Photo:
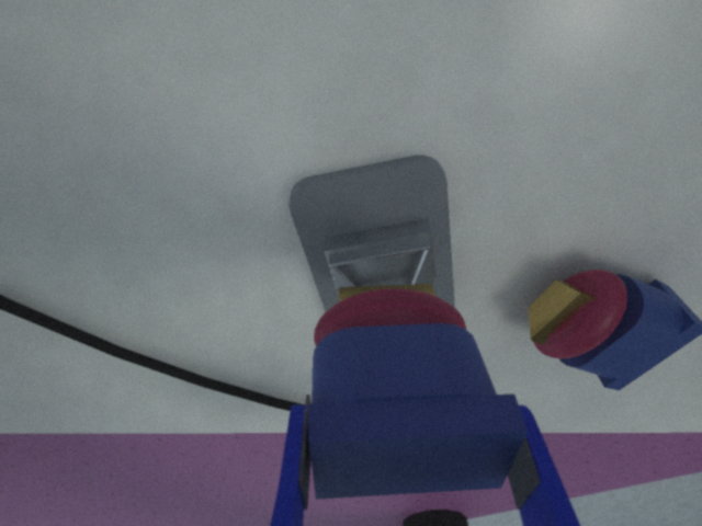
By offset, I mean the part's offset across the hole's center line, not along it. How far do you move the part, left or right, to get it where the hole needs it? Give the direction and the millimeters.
1.0 mm right
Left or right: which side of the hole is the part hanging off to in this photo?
left
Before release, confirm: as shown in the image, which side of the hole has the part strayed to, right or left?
Left
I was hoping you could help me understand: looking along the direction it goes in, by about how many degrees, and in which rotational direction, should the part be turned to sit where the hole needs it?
12° counterclockwise
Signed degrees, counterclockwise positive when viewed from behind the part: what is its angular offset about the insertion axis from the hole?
-12
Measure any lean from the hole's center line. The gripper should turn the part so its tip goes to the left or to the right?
So the tip goes to the right.
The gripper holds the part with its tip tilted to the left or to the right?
The tip is tilted to the left.
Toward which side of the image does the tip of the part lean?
Left
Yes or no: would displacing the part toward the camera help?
No
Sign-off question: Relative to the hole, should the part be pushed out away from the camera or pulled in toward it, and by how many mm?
Out away from the camera, 2.6 mm
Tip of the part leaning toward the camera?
No
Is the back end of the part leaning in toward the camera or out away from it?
toward
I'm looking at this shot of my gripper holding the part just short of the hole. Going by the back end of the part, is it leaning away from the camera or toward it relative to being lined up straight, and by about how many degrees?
Toward the camera, 2°
